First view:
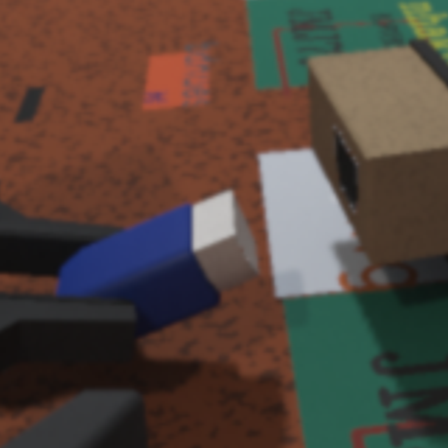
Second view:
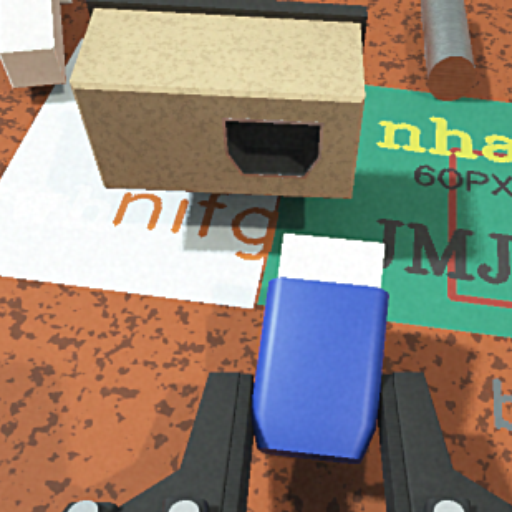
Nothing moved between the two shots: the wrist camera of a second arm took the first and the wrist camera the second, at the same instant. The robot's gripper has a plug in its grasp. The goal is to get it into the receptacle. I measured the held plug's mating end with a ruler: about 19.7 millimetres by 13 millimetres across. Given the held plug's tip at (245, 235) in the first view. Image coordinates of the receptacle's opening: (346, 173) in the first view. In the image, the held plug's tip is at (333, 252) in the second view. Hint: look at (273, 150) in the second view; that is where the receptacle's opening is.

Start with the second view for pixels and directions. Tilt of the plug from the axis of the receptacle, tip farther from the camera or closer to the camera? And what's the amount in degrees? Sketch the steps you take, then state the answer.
If it were straight, the plug would be seen about 47° from end-on
It's seen about 65° from end-on
Its tail end leans 65 - 47 = 18° farther from the camera, so its tip points closer to the camera
Answer: Closer, 18°

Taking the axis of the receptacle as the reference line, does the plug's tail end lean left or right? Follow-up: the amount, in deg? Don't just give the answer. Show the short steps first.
Tip at (333, 252)
30 mm back along its center line: (317, 394)
If it were straight, that would be at (336, 376)
The difference has a component of 16.6 px left
At about 5.29 px/mm, that's 16.6 / 5.29 = 3.1 mm
Its tail end leans asin(3.1 / 30) = 6° that way, so its tip points right
Answer: Left, 6°

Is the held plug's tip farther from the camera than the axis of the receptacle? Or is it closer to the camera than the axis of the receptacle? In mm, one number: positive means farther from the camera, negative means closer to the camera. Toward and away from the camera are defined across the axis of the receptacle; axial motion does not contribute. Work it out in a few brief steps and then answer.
The second view: tip at (333, 252), receptacle at (273, 150)
The first view: tip at (245, 235), receptacle at (346, 173)
Let g be the gap along the axis, d the offset away from the second view's camera, and s the offset to the right in the second view
s ≈ 13.3 mm
In the second view it looks 18.4 mm out along the axis: 0.61 g + 0.79 d - 0.06 s = 18.4
In the first view it looks 23.2 mm out along the axis: 0.98 g + 0.1 d - 0.18 s = 23.2
Solving: g = 25.7 mm, d = 4.5 mm
Answer: 4.5
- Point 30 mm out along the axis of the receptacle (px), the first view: (215, 192)
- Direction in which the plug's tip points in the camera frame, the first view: [0.93, -0.38, 0.03]
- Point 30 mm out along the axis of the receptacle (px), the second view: (267, 251)
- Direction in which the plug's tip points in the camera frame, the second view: [0.11, -0.98, 0.18]
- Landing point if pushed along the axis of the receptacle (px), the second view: (332, 167)
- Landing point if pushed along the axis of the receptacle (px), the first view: (362, 216)

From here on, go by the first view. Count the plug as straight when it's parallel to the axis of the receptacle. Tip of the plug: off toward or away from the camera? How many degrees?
Toward, 15°

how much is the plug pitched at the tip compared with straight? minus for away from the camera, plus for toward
+15°
